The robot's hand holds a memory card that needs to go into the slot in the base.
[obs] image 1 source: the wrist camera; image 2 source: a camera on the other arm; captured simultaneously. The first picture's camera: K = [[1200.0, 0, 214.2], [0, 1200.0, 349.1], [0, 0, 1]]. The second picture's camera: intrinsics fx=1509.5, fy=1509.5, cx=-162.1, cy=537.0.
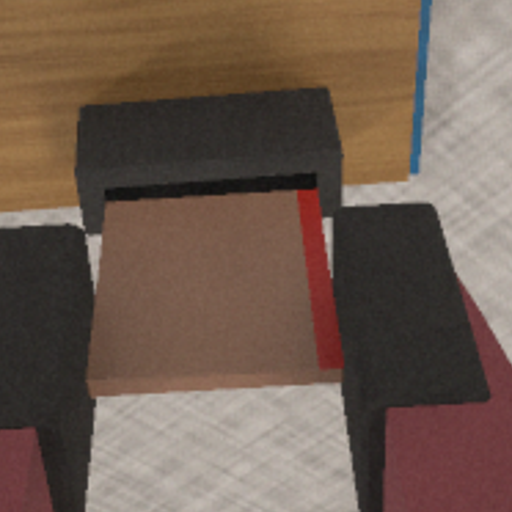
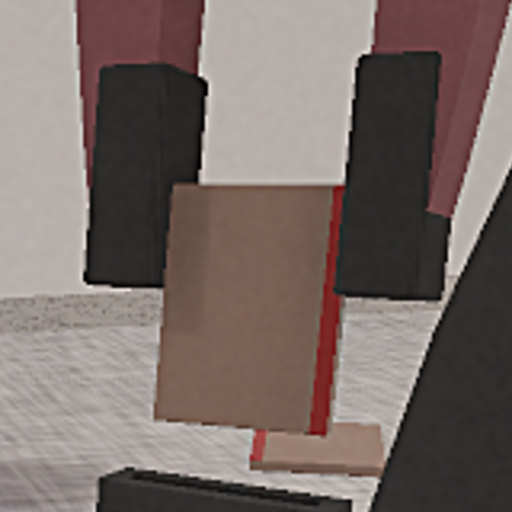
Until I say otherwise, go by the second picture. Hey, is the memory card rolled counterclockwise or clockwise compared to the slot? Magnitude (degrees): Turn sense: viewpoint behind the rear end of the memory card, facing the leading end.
0°

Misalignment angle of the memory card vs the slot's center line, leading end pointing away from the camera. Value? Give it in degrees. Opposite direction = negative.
-6

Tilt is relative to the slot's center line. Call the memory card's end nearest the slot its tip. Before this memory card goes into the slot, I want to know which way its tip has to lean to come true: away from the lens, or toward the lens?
Away from the lens

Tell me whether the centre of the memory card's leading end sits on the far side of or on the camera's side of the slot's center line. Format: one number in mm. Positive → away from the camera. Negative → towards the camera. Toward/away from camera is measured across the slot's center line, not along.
4

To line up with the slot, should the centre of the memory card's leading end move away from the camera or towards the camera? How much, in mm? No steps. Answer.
towards, 4 mm

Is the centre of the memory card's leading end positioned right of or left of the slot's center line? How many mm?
right, 1 mm

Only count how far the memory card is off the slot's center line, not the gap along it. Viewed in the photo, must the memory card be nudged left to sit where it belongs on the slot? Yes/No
Yes

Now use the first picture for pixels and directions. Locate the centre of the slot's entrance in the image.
[211, 193]

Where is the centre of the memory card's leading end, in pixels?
[211, 202]

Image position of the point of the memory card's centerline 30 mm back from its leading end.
[215, 369]

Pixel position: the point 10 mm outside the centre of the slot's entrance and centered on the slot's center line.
[215, 246]

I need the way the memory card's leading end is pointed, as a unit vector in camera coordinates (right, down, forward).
[-0.01, -0.62, 0.78]

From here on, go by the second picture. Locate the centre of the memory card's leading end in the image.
[239, 427]

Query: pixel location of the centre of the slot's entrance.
[222, 489]

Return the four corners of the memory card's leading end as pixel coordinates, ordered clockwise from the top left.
[152, 420], [158, 419], [331, 435], [326, 436]

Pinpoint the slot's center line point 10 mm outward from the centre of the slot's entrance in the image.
[229, 415]

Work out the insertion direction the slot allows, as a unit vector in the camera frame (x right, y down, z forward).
[-0.02, 0.97, 0.26]

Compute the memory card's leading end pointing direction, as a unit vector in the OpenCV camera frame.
[-0.05, 0.99, 0.16]

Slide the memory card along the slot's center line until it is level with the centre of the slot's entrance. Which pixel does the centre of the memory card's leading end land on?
[234, 483]

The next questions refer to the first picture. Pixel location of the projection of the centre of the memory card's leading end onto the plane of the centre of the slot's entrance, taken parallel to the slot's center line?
[208, 163]
